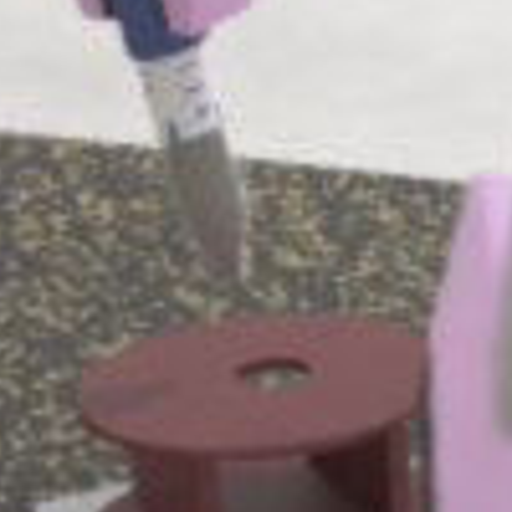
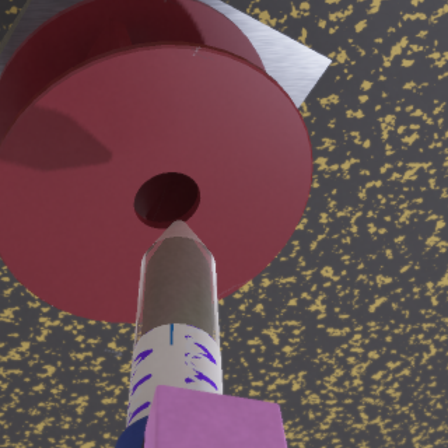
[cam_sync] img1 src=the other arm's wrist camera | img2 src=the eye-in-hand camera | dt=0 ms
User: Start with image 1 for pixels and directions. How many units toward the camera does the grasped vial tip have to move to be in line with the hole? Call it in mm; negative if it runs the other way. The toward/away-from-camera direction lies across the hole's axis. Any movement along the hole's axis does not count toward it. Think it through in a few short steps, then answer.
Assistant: Image 1: tip at (233, 279), hole at (272, 371)
Image 2: tip at (179, 227), hole at (167, 200)
Let g be the gap along the axis, d the offset away from image 1's camera, and s the offset to the right in image 1
s ≈ -4.7 mm
In image 1 it looks 13.7 mm out along the axis: 0.94 g + 0.35 d = 13.7
In image 2 it looks 0.4 mm across the axis (right is positive): 0.91 d + 0.42 s = 0.4
Solving: g = 13.6 mm, d = 2.6 mm
Final answer: +2.6

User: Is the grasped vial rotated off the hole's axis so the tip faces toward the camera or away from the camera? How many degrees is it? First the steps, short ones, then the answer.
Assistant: If it were straight, the grasped vial would be seen about 72° from end-on
It's seen about 65° from end-on
Its tail end leans 72 - 65 = 7° toward the camera, so its tip points away from the camera
Final answer: Away, 7°

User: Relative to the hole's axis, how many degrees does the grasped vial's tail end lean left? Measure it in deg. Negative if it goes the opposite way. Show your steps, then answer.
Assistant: Tip at (233, 279)
30 mm back along its center line: (182, 95)
If it were straight, that would be at (219, 81)
The difference has a component of 37.2 px left
At about 6.92 px/mm, that's 37.2 / 6.92 = 5.4 mm
Its tail end leans asin(5.4 / 30) = 10° that way, so its tip points right
Final answer: +10
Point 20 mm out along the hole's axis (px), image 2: (194, 284)
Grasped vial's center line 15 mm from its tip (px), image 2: (177, 297)
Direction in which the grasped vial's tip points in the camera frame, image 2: [0.00, -0.35, 0.94]
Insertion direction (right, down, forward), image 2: [-0.22, -0.39, 0.89]
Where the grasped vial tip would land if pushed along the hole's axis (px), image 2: (161, 175)
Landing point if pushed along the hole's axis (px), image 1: (240, 368)
